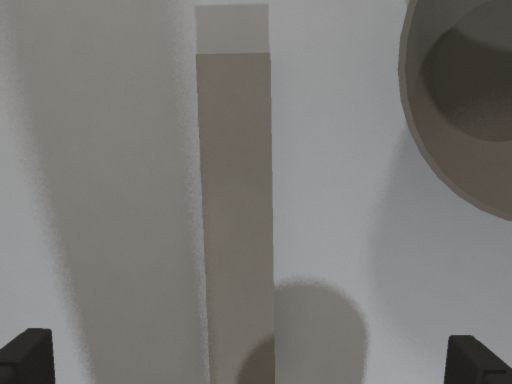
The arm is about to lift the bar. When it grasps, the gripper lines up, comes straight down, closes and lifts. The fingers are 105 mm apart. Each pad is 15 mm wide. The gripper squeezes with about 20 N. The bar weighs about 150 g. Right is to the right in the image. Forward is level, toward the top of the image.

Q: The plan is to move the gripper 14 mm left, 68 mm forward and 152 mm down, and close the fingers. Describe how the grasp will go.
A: It's held firmly, and lifts cleanly.
